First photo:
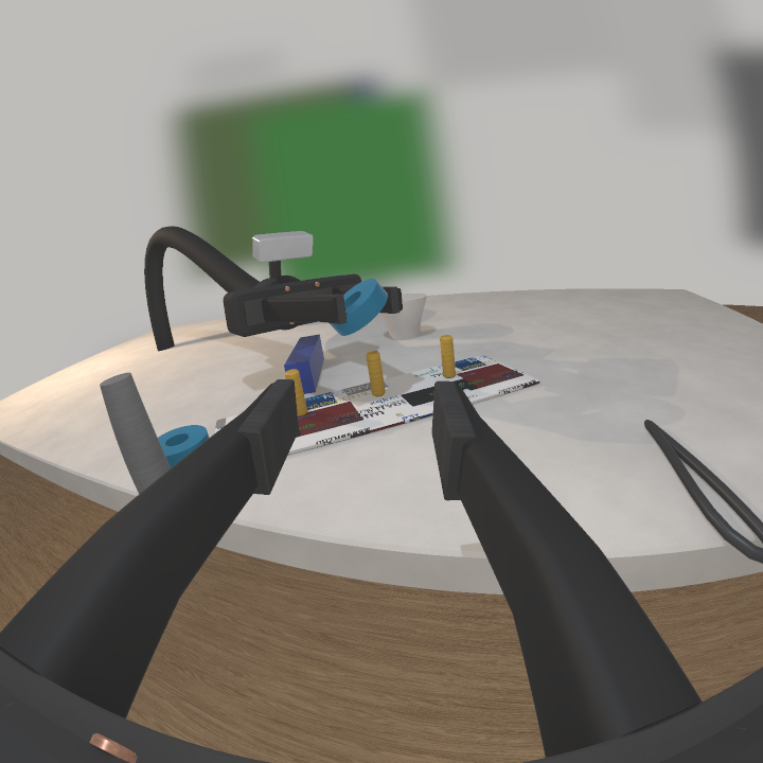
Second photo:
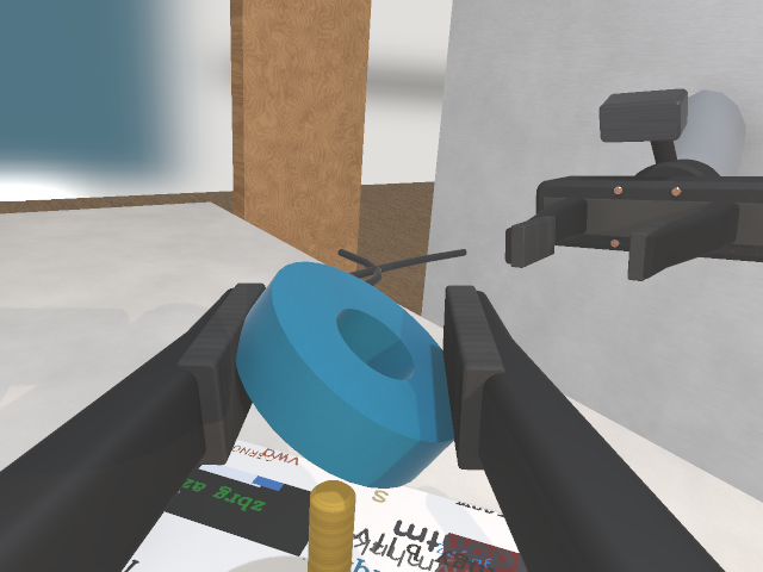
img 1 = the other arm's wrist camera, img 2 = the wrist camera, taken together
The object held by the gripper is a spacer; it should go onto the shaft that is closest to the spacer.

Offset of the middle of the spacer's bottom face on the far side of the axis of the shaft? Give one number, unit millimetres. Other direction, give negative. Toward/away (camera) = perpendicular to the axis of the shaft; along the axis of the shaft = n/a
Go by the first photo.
+4.9

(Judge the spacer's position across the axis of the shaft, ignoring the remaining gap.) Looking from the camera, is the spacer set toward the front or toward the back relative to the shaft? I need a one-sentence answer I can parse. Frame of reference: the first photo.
It is set toward the back.

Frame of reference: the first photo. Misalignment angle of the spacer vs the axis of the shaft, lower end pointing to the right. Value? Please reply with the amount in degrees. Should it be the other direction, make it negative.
+30

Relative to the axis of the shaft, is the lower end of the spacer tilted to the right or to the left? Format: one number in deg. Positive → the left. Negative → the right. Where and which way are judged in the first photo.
-30

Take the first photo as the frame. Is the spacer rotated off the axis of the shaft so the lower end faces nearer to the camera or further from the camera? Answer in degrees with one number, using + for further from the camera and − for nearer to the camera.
+14
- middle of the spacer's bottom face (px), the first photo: (362, 313)
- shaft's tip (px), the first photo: (372, 352)
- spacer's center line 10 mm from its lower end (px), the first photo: (354, 304)
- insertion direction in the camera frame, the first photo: [0.14, 0.93, 0.35]
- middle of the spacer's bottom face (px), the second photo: (336, 388)
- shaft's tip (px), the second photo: (333, 491)
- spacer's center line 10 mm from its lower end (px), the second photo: (363, 357)
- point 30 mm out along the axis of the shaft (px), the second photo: (338, 384)
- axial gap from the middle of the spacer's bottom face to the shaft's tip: 32.2 mm
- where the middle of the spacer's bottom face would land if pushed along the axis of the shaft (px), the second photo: (331, 507)
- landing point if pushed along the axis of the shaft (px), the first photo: (368, 351)

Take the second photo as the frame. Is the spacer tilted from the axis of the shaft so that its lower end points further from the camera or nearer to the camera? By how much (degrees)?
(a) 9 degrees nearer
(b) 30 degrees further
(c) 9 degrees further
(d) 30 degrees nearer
c

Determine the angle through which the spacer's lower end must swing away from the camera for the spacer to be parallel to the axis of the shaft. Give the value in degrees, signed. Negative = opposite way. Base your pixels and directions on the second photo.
-9
